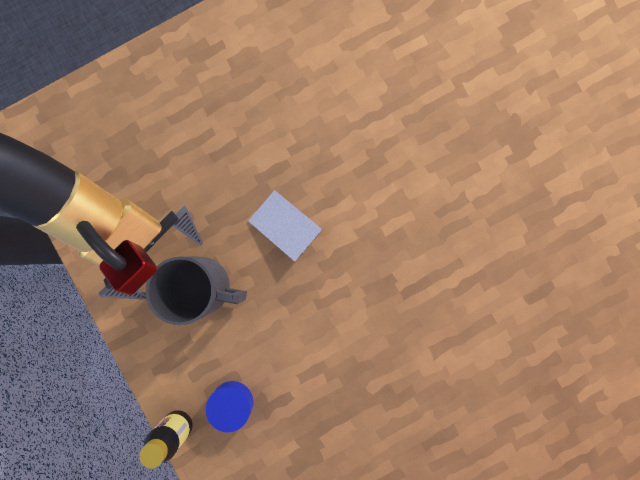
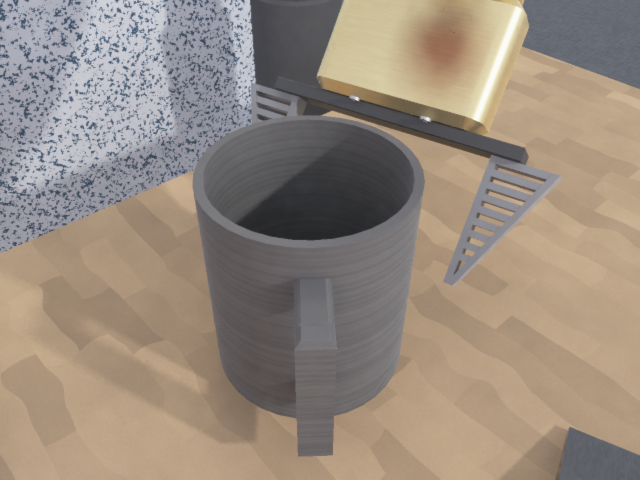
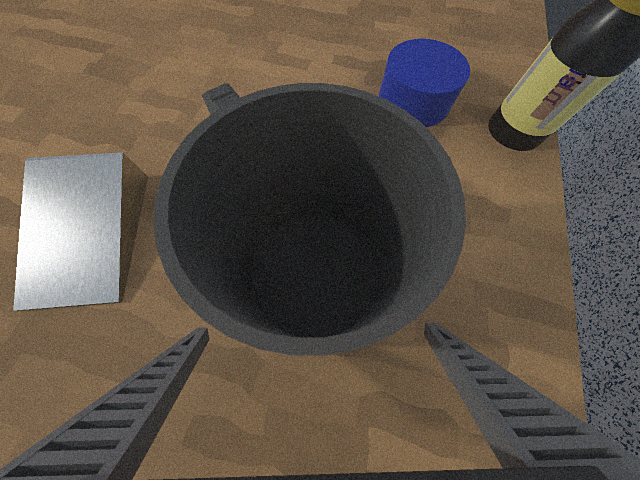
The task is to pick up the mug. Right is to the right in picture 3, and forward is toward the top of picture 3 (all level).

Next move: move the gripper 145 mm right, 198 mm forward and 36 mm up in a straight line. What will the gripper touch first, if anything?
The mug
